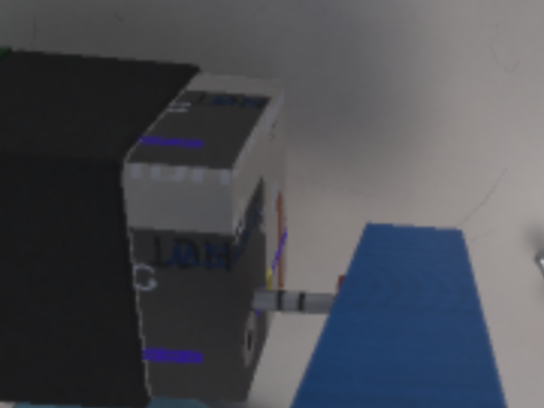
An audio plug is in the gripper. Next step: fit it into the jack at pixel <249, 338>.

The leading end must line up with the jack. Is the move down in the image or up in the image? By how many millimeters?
6.6 mm down
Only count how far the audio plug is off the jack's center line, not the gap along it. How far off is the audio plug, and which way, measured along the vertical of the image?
6.6 mm toward the top
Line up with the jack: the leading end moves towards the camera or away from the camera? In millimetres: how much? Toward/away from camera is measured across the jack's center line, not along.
Hard to tell from this view: probably between 6.0 mm away and 17.0 mm away. A closer look or another angle would help.
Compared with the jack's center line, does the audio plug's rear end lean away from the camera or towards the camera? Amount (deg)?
Hard to tell from this view: somewhere between 25° towards and 10° away. A closer look or another angle would help.
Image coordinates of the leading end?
[251, 299]
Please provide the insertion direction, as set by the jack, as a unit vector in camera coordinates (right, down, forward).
[-1.00, -0.07, -0.05]
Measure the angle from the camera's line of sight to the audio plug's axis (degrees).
79
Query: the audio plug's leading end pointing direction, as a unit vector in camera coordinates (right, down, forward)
[-1.00, -0.07, -0.05]
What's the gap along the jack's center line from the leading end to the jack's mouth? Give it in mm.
1.2 mm
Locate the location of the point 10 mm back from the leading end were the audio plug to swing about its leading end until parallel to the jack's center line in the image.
[313, 303]
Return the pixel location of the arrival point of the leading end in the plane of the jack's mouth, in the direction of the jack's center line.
[244, 298]
